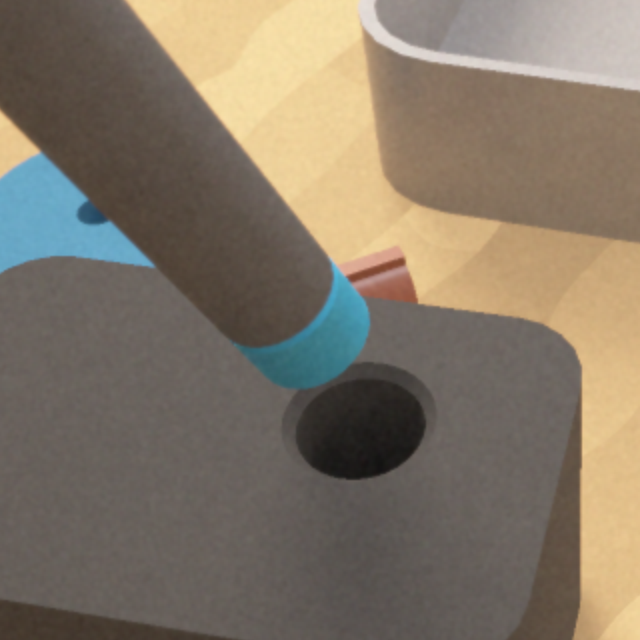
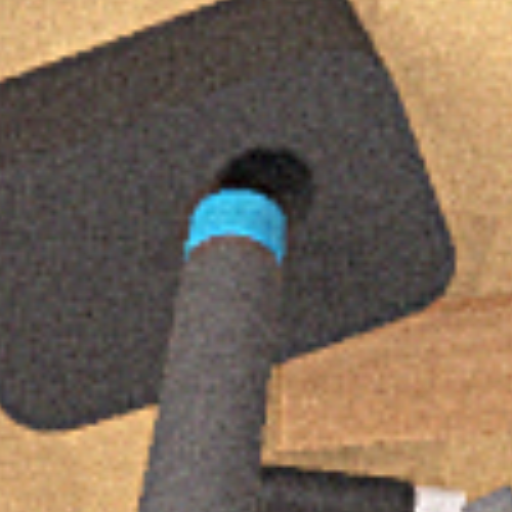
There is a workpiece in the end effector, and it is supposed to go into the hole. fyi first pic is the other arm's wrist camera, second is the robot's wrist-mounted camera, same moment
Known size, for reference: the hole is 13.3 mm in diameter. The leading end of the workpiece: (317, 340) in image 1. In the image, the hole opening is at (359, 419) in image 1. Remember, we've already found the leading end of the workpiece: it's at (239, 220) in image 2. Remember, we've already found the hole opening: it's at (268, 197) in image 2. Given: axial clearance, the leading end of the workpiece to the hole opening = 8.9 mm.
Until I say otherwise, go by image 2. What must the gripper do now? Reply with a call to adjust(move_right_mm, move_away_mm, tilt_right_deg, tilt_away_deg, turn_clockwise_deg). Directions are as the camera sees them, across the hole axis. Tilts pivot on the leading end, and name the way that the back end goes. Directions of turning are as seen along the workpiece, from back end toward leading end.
adjust(4.3, 1.5, 11, -16, 0)
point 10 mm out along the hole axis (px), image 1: (346, 354)
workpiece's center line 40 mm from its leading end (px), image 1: (77, 70)
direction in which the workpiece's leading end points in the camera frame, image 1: [0.27, 0.51, 0.82]
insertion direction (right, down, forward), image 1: [-0.01, 0.69, 0.72]
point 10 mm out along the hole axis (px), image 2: (274, 227)
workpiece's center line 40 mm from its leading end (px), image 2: (204, 459)
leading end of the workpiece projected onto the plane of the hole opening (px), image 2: (235, 193)
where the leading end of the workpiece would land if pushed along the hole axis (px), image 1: (329, 397)
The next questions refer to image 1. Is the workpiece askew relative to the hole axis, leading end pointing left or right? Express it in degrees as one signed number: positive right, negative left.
19
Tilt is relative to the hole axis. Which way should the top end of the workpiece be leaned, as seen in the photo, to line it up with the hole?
Right
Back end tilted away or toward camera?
toward
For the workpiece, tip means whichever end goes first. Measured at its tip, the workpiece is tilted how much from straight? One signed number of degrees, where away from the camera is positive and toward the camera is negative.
+6°
